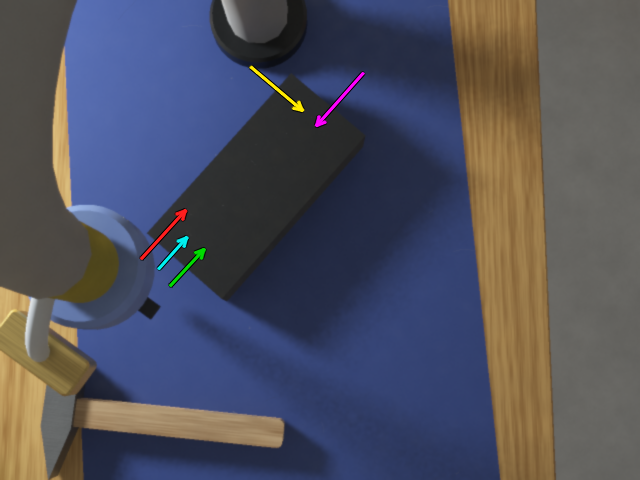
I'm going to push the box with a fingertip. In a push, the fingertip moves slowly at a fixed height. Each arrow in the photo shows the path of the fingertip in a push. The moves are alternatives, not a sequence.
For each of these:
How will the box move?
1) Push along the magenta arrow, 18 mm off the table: It slides along with almost no turn.
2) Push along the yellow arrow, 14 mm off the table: It slides, and turns clockwise by about 15° (seen from above).
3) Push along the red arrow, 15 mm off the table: It slides, and turns clockwise by about 5° (seen from above).
